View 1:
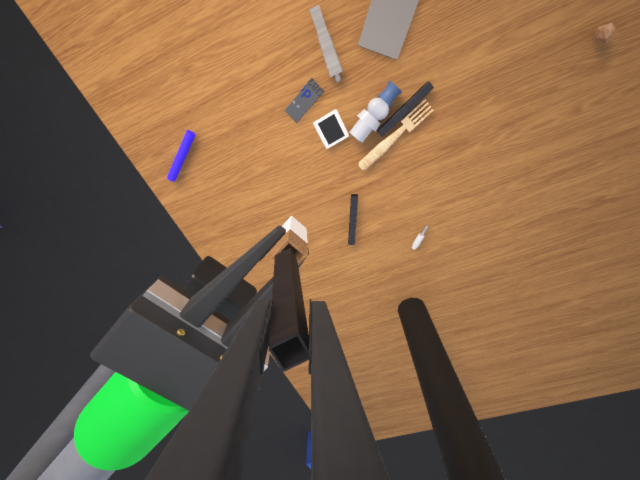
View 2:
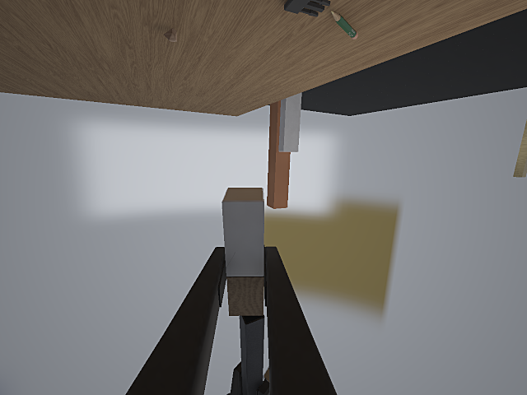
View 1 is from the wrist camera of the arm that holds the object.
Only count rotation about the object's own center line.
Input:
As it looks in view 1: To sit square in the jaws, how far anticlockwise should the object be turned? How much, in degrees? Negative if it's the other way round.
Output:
-27
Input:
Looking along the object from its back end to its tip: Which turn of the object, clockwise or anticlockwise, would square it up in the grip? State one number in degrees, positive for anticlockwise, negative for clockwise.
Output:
-27
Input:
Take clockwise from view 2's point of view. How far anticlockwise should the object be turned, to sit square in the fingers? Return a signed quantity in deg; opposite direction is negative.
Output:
27
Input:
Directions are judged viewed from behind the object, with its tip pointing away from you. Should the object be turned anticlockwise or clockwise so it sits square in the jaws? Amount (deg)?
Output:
Clockwise, 27°
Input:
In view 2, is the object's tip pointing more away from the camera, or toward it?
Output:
Toward
